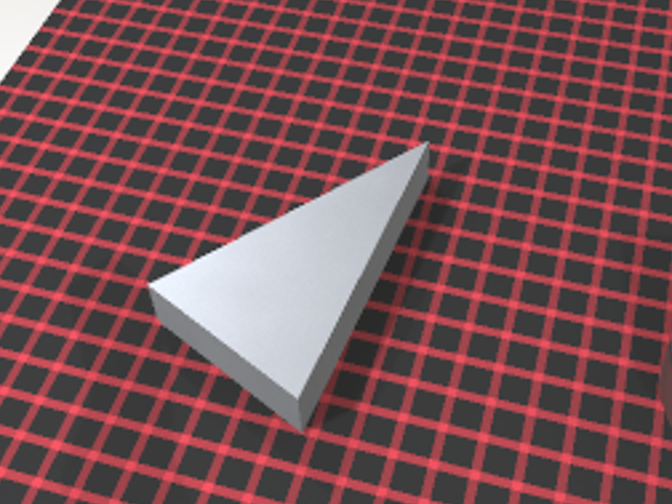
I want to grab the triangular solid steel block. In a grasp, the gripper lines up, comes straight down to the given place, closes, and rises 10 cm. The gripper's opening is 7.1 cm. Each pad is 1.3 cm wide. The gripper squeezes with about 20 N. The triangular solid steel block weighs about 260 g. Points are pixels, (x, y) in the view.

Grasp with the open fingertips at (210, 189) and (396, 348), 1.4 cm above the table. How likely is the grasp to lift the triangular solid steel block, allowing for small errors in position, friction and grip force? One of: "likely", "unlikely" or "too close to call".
too close to call
